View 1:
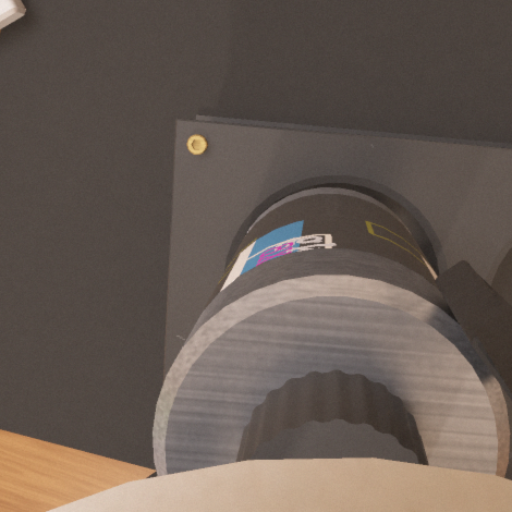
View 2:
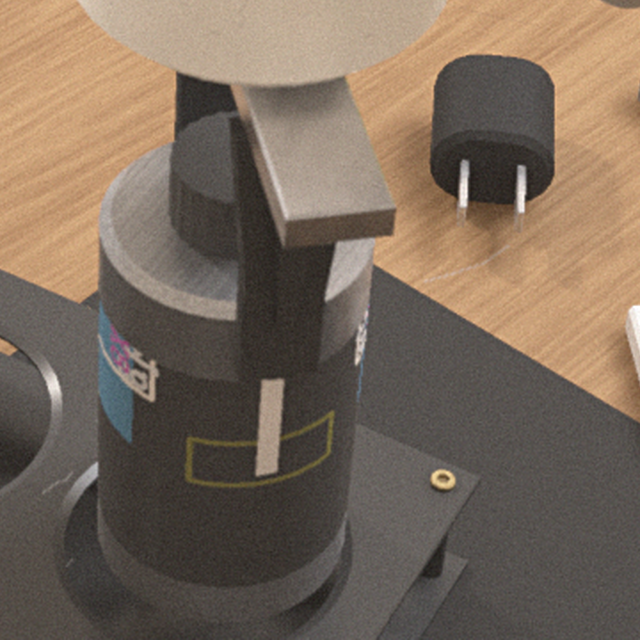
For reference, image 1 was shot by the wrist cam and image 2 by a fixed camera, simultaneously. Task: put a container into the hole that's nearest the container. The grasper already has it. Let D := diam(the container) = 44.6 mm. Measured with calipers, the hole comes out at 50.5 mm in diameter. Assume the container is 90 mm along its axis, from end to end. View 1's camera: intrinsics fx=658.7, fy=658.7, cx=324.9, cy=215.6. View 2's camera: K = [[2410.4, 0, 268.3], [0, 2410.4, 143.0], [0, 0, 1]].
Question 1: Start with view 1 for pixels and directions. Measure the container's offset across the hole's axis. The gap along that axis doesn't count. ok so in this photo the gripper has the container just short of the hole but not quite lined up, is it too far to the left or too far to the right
too far to the left

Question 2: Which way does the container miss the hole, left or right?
left

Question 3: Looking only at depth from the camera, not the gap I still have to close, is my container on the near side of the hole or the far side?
It's on the near side.
